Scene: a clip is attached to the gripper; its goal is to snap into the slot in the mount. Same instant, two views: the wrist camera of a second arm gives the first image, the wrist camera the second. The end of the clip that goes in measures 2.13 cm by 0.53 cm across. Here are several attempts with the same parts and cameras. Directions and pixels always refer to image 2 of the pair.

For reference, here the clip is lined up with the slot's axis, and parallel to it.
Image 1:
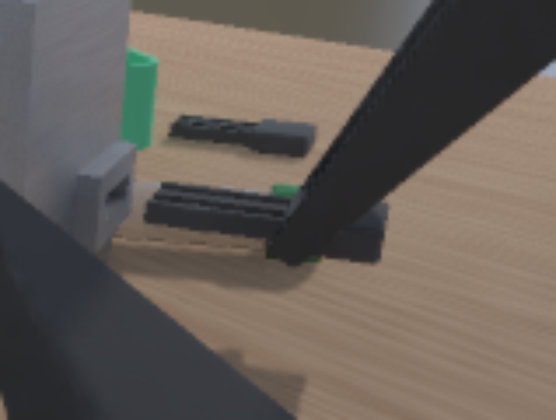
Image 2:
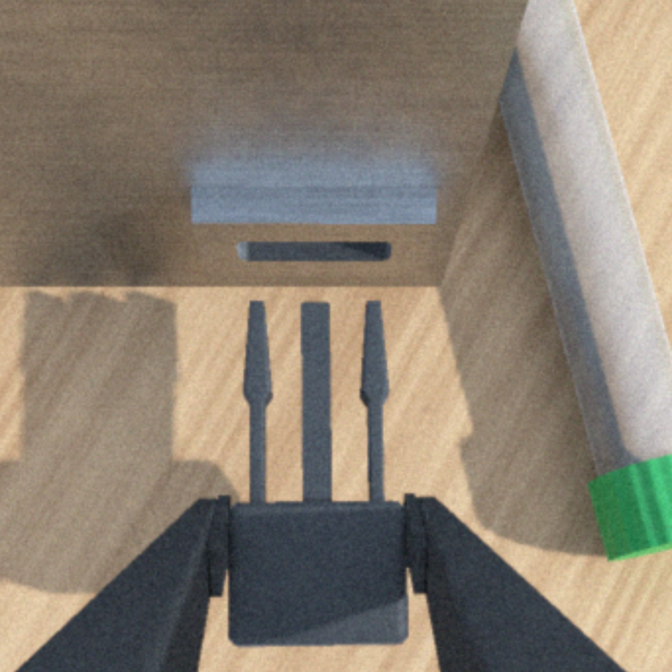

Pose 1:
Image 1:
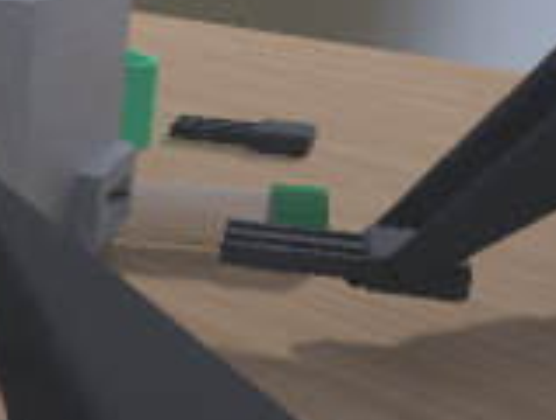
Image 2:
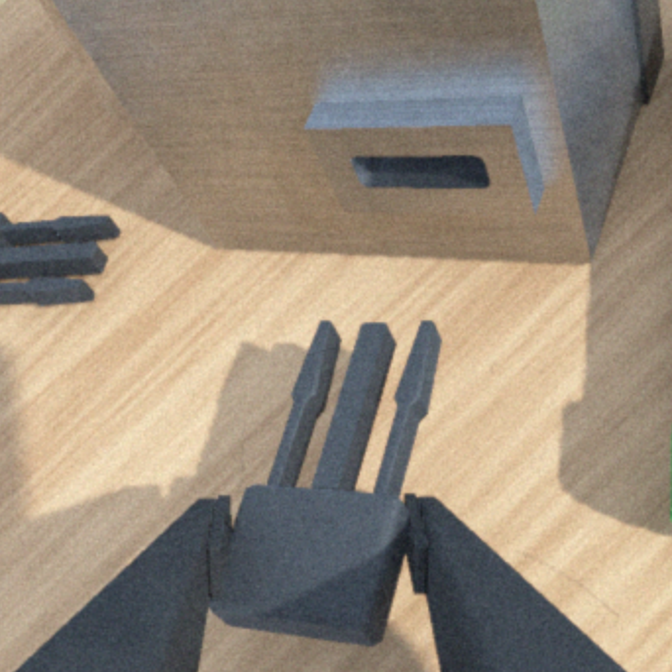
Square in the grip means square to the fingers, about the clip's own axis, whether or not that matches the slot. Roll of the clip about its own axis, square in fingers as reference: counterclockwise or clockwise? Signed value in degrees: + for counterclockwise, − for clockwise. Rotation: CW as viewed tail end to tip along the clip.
22
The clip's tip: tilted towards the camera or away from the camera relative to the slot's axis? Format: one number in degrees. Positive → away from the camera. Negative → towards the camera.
3
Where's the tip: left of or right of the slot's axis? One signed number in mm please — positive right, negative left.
3.4
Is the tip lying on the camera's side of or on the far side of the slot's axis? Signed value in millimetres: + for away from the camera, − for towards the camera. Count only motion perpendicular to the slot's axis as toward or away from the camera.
6.1
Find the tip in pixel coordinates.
(380, 331)
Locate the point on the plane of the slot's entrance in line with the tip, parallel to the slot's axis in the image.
(429, 204)
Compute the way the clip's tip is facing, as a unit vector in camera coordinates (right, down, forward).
[0.25, -0.90, 0.36]
